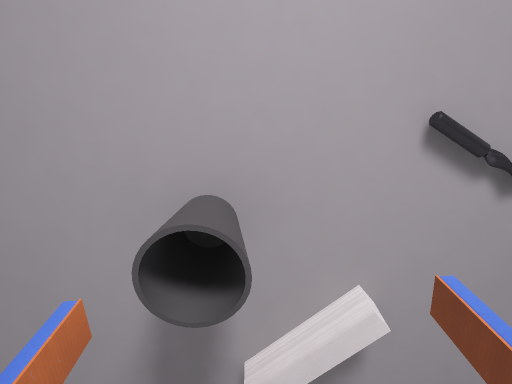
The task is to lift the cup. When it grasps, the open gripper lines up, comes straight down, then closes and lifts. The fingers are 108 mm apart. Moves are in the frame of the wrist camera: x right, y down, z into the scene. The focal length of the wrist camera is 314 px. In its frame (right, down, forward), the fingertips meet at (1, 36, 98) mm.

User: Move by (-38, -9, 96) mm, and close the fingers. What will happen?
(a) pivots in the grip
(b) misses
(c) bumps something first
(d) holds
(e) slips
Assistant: d

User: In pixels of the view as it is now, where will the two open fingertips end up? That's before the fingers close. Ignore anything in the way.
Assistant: (110, 240) and (284, 229)

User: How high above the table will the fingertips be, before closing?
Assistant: 51 mm

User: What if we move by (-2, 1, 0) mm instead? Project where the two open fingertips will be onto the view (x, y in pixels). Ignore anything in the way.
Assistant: (80, 320) and (425, 297)
